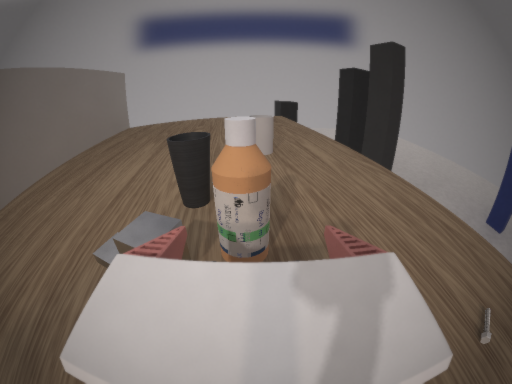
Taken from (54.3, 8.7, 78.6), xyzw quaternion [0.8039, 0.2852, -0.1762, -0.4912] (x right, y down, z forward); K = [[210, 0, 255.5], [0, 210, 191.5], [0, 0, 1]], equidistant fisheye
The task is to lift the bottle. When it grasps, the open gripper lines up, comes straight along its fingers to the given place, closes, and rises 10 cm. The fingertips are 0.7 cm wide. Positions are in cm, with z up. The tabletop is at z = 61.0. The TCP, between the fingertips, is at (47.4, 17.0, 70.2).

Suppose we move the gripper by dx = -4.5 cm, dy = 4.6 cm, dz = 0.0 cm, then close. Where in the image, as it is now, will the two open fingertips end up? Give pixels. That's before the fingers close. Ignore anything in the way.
(199, 188) and (299, 187)

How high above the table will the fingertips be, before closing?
9.2 cm

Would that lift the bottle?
No

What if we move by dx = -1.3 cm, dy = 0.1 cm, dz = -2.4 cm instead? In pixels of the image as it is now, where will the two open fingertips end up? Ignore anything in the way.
(184, 247) and (304, 248)

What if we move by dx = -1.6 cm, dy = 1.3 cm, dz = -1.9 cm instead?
(192, 234) and (308, 234)
